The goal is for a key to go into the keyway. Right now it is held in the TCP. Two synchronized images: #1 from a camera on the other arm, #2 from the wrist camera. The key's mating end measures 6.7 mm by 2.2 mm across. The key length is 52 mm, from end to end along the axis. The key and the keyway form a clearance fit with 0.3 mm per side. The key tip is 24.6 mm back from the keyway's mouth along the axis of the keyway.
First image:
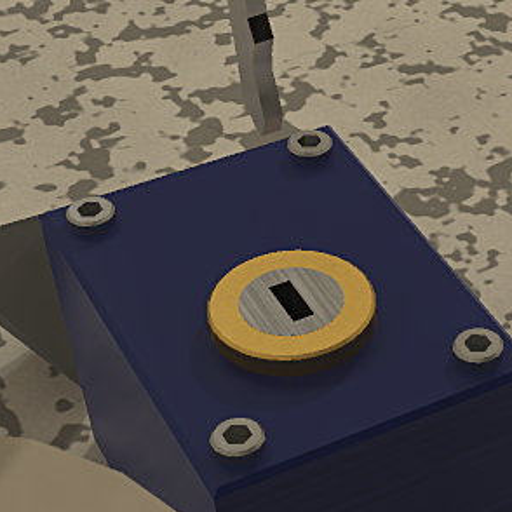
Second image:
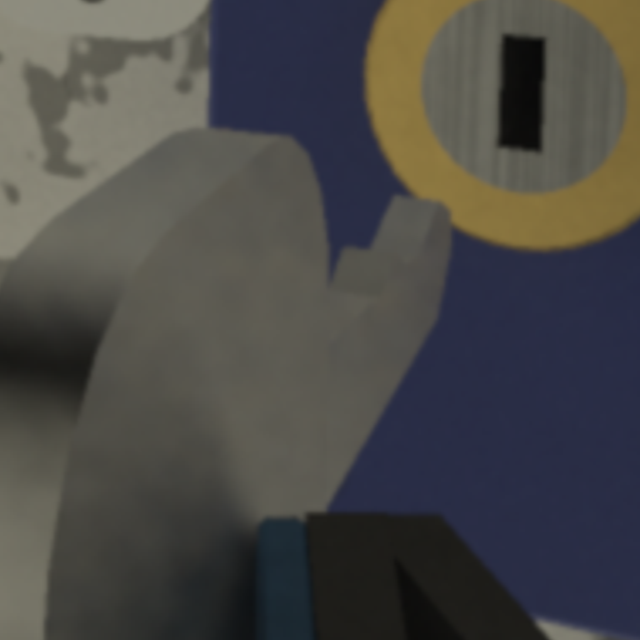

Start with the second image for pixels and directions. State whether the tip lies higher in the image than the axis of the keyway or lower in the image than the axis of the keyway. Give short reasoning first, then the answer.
Tip at x=428, y=228, keyway at x=521, y=92
Gap along the axis ≈ 24.6 mm
Pushed straight in, it lands at x=520, y=108
Its miss has a component of 15.9 px toward the bottom of the picture
Scale that way ≈ 15.85 px/mm
Offset = 15.9 / 15.85 = 1.0 mm
Answer: lower

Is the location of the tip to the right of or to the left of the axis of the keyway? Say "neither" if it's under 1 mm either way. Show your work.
Tip at x=428, y=228, keyway at x=521, y=92
Gap along the axis ≈ 24.6 mm
Pushed straight in, it lands at x=520, y=108
Its miss has a component of 1.5 px left
Scale that way ≈ 16.31 px/mm
Offset = 1.5 / 16.31 = 0.1 mm
Answer: neither

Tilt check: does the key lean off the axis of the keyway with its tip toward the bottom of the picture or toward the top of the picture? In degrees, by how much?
1 deg down

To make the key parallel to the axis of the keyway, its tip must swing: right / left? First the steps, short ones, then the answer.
Tip at x=428, y=228
30 mm back along its center line: x=251, y=481
If it were straight, that would be at x=224, y=494
The difference has a component of 27.2 px right
At about 28.41 px/mm, that's 27.2 / 28.41 = 1.0 mm
Its back end leans asin(1.0 / 30) = 2° that way, so its tip points left
Answer: right
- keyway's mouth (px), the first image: x=291, y=301
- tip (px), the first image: x=267, y=128
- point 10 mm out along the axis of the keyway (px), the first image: x=283, y=236
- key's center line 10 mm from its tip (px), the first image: x=256, y=52
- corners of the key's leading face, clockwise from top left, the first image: x=254, y=126, x=272, y=120, x=280, y=129, x=262, y=136
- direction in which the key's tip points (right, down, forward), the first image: [-0.02, 0.68, 0.73]
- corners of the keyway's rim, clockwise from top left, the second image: x=501, y=33, x=546, y=37, x=542, y=153, x=497, y=147
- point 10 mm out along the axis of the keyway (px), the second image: x=489, y=133
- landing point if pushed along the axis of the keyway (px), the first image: x=288, y=296

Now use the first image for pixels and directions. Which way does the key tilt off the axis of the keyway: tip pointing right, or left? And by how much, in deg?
1 deg right
